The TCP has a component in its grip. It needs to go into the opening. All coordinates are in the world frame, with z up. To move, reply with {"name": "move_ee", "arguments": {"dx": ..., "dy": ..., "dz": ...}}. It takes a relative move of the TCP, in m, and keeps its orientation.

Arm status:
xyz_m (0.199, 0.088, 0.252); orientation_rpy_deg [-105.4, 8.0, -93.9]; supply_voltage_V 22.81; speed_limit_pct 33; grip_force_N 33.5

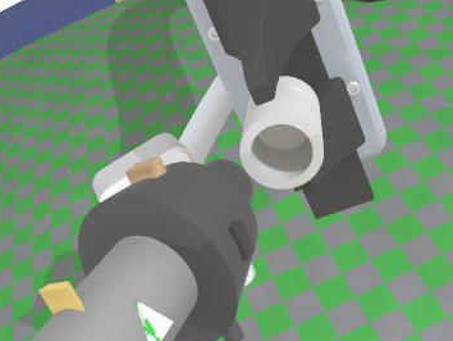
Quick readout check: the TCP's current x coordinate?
0.199 m
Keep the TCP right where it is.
{"name": "move_ee", "arguments": {"dx": 0.000, "dy": 0.000, "dz": 0.000}}
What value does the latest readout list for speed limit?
33%
